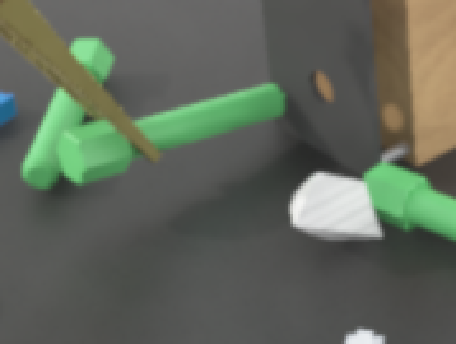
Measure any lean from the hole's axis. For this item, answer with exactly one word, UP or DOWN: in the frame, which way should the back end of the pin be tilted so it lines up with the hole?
DOWN
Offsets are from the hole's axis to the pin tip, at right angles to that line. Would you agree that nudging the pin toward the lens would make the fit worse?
No
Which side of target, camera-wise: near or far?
Far.
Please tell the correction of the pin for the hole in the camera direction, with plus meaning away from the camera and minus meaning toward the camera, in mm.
-31.0 mm
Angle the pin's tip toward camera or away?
toward
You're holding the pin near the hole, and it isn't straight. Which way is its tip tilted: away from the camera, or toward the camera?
away
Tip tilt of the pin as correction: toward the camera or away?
As correction, the tip should be tilted 5° toward the camera.
